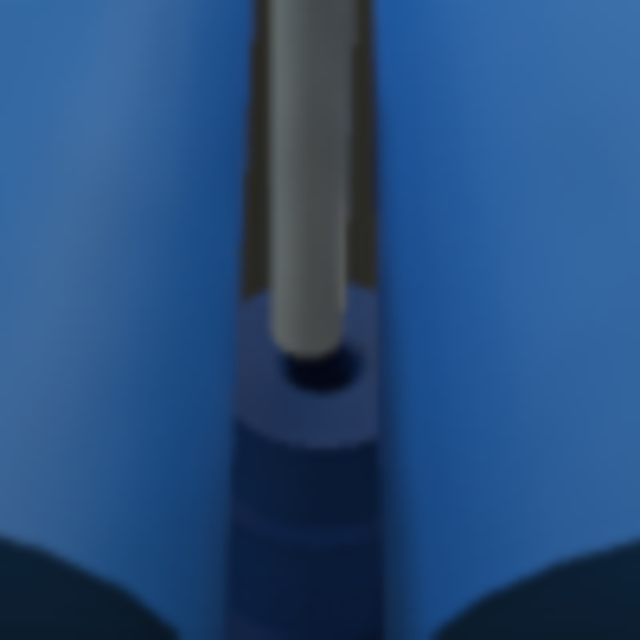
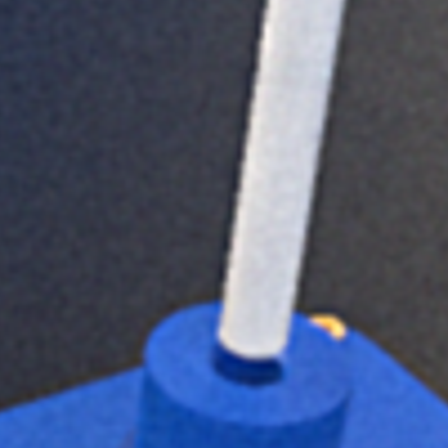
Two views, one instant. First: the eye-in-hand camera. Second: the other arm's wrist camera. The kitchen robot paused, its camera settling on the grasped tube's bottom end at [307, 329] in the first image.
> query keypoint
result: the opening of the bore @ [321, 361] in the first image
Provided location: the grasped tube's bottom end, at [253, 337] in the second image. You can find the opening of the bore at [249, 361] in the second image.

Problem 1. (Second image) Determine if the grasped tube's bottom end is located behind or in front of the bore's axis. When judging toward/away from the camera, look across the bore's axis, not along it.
in front

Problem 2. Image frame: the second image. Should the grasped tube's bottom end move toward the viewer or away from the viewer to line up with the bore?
away

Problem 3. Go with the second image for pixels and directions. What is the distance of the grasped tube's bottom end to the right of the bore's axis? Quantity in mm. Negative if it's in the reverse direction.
0.0
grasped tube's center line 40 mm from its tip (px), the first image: [312, 25]
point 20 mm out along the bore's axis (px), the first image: [324, 228]
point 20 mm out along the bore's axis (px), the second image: [276, 192]
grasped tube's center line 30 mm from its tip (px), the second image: [295, 70]
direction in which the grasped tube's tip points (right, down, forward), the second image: [0.01, 0.79, 0.62]
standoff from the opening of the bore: 4.1 mm
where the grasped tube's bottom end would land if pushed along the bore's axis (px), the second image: [247, 370]
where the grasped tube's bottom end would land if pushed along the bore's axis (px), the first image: [307, 355]

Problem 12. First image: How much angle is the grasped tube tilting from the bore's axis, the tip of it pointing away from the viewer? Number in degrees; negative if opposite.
0
